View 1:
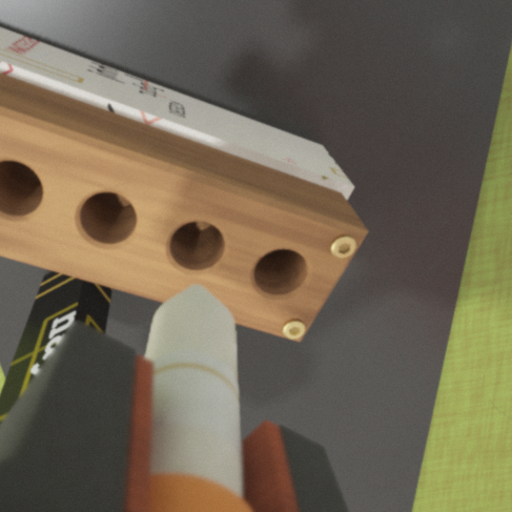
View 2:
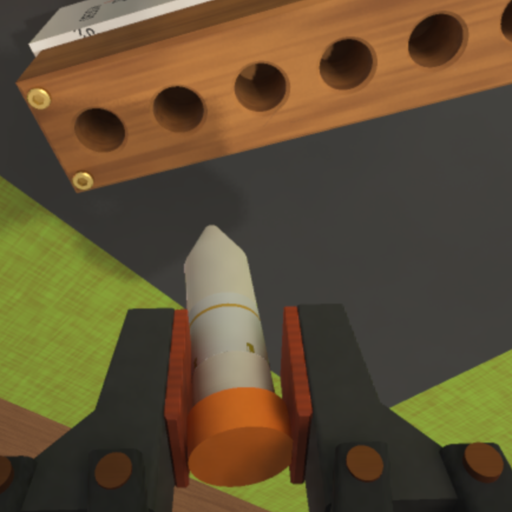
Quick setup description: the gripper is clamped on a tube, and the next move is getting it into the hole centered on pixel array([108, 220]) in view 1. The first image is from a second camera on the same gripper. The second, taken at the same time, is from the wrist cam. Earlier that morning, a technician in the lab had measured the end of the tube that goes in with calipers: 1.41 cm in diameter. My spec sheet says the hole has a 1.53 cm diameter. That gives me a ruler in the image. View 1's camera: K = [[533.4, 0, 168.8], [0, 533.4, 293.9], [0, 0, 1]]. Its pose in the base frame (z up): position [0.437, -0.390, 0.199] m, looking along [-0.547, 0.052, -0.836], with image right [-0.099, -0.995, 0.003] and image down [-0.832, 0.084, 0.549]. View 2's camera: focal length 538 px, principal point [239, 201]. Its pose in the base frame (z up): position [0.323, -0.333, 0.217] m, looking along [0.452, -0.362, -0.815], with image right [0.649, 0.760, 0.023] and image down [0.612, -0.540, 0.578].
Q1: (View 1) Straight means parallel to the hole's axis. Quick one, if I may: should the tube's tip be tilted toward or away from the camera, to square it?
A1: Toward
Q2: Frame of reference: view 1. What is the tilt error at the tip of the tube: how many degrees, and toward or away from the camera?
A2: 3° away from the camera
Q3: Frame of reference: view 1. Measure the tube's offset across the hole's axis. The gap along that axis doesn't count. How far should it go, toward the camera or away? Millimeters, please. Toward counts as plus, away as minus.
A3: -8 mm
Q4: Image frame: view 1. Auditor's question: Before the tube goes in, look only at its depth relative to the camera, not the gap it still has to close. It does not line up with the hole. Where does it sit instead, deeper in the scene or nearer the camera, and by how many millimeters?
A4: Nearer the camera, 8 mm
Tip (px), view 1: [196, 292]
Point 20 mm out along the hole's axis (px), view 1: [100, 257]
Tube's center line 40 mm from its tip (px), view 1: [183, 451]
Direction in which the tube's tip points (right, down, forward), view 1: [0.09, -0.50, 0.86]
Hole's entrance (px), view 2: [260, 89]
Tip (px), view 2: [211, 231]
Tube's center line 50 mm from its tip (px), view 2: [236, 414]
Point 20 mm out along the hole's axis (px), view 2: [264, 120]
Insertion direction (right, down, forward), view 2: [-0.02, -0.58, 0.82]
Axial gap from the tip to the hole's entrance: 44 mm
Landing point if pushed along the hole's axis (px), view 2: [214, 142]
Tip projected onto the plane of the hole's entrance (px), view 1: [188, 198]
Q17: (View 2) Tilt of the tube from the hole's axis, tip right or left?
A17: Left
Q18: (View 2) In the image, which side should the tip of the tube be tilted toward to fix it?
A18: Right
